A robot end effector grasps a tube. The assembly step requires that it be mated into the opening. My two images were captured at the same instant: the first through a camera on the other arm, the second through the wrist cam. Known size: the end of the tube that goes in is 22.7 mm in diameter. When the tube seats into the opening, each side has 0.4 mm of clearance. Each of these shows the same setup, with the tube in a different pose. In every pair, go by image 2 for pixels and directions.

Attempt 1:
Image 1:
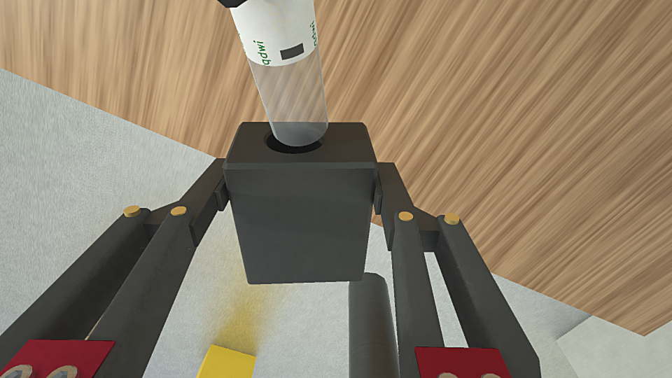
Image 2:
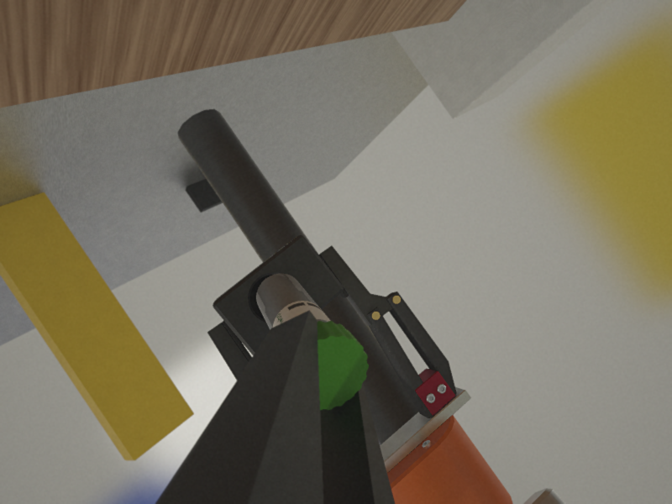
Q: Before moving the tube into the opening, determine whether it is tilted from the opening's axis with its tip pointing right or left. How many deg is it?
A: Left, 7 deg

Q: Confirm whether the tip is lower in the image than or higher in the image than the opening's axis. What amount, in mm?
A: Higher, 1.7 mm

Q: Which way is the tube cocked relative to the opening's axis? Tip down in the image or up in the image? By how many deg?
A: Up, 20 deg
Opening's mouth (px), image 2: (273,297)

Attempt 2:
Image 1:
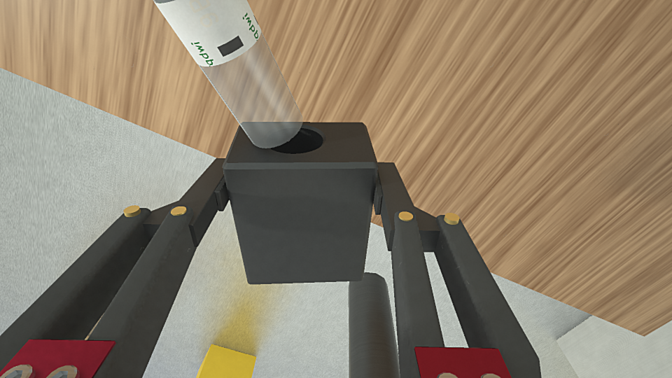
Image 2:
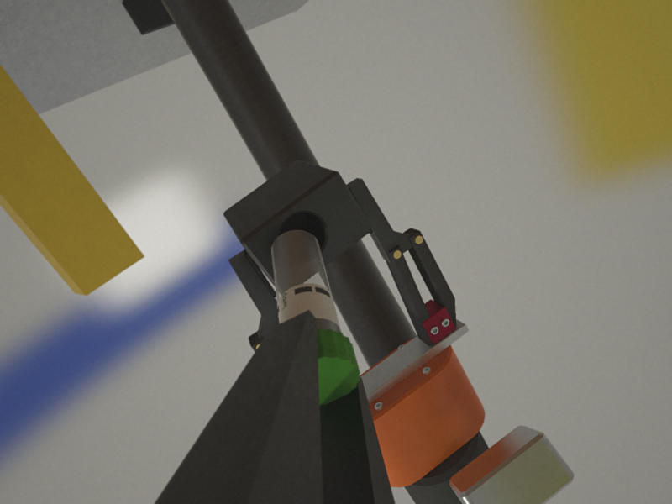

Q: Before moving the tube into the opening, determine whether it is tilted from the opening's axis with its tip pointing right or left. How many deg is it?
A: Right, 8 deg

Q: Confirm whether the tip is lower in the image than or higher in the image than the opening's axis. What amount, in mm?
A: Lower, 4.0 mm

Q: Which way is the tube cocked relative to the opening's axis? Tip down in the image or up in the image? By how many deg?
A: Up, 22 deg
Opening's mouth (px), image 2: (303,236)

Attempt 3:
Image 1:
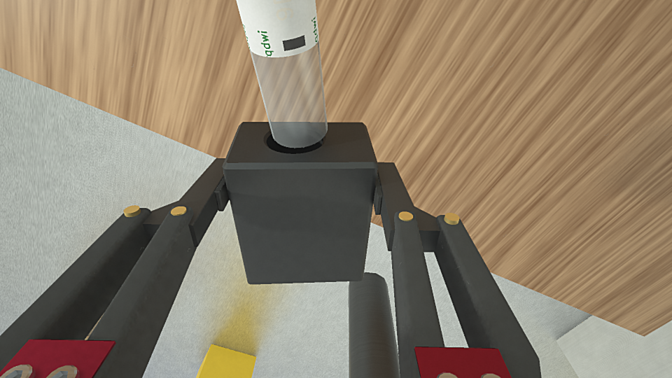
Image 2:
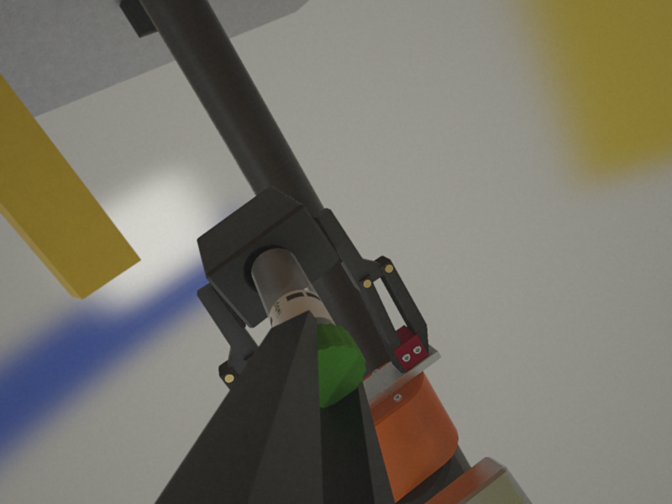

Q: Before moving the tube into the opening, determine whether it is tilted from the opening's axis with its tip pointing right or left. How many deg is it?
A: Left, 1 deg

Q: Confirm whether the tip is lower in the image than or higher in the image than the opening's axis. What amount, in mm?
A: Higher, 1.5 mm

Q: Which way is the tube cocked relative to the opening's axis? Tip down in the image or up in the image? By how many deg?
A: Up, 13 deg
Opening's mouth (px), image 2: (269,269)

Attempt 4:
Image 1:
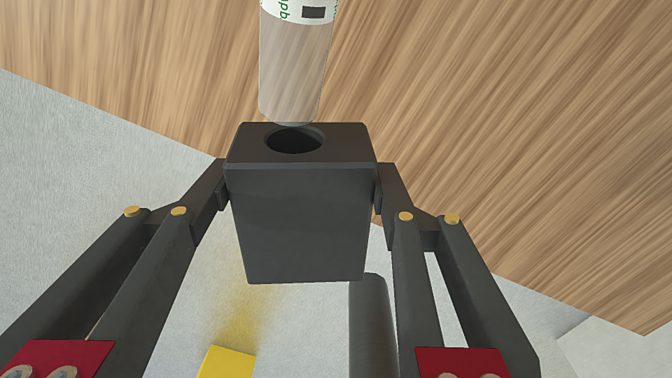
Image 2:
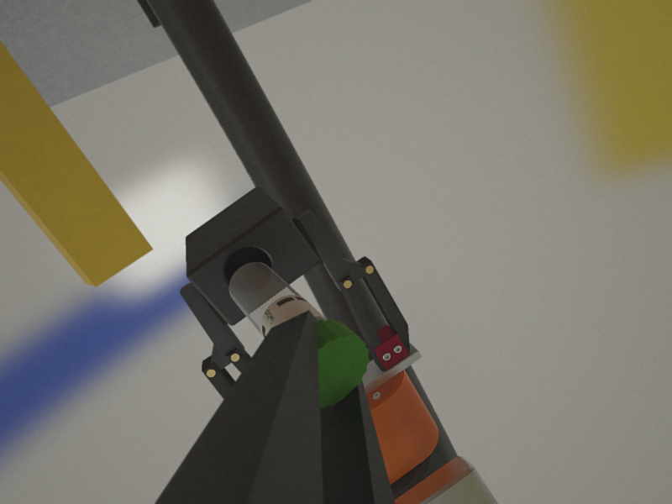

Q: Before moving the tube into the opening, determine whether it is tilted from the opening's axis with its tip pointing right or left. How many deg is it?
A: Left, 12 deg

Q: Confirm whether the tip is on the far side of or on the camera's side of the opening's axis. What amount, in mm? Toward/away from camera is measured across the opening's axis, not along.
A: Far side, 1.7 mm

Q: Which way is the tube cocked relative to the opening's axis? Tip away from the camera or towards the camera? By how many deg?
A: Towards, 9 deg
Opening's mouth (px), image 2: (249,269)

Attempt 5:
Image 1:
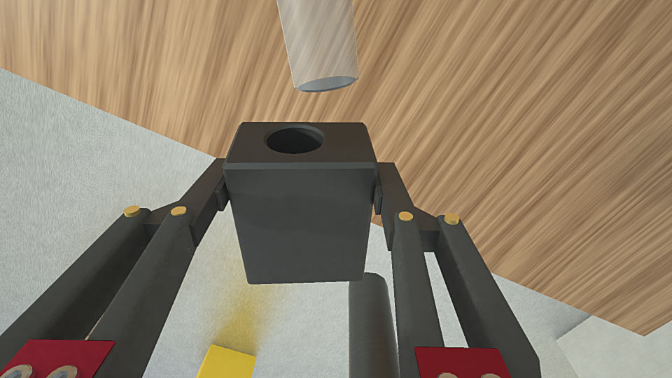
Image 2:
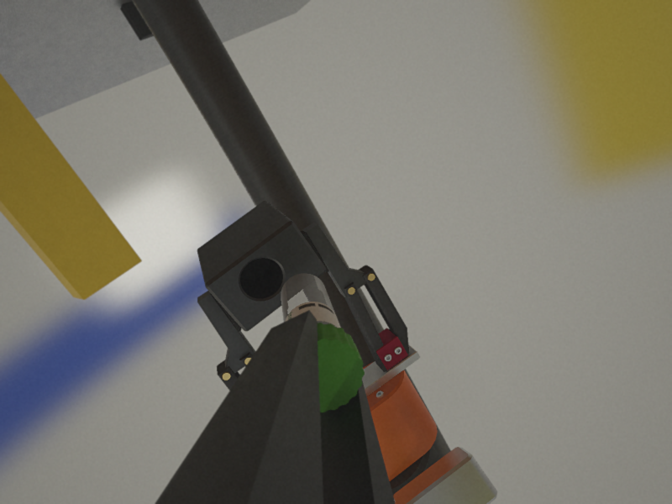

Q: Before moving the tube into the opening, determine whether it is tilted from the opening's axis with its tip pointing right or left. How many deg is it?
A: Right, 11 deg
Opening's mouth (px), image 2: (262,279)
